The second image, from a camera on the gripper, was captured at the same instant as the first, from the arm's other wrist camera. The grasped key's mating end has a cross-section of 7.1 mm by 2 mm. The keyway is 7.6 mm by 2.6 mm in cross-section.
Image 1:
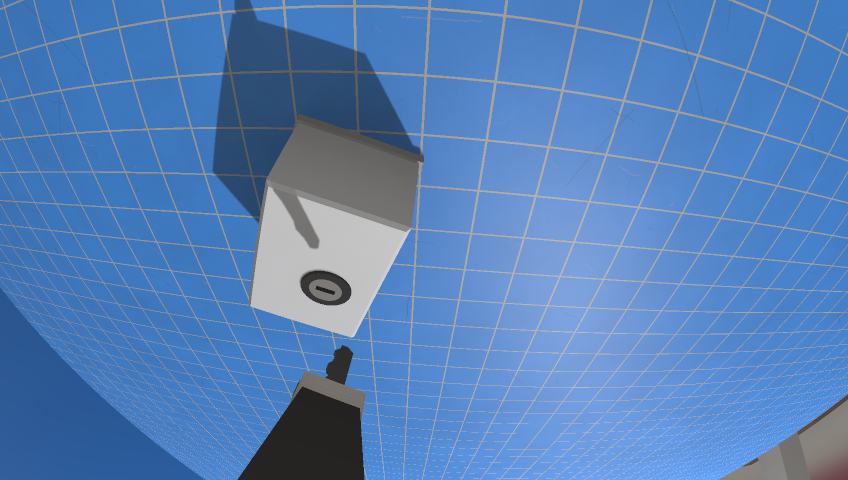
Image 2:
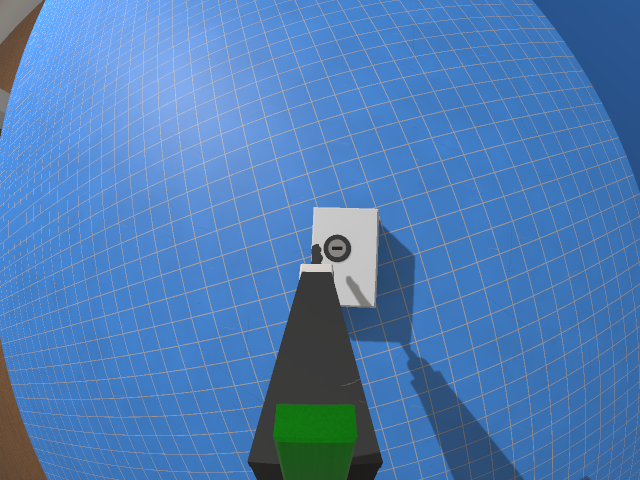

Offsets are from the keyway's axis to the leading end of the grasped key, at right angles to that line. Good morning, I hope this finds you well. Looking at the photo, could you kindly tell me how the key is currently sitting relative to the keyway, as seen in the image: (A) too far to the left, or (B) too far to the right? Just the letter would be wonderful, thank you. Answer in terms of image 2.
A
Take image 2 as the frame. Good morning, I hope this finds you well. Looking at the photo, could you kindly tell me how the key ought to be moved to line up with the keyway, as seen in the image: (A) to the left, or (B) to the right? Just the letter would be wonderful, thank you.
B
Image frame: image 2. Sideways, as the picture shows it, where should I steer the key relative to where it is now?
Further right
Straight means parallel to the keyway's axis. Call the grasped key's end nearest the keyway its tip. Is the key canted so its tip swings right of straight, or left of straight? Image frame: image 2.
Left
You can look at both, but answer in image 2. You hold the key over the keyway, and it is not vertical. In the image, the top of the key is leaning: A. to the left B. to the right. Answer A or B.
B
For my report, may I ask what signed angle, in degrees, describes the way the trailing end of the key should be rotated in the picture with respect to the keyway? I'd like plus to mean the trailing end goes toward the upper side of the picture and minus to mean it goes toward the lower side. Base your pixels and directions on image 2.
+33°
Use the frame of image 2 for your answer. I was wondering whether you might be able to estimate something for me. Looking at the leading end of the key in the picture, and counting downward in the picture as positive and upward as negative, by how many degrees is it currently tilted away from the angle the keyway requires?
-33°
